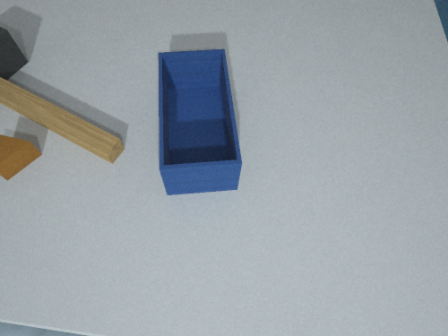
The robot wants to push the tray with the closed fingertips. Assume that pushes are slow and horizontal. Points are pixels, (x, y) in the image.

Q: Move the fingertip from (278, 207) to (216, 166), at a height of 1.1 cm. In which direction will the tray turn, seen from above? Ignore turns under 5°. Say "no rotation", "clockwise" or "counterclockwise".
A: clockwise
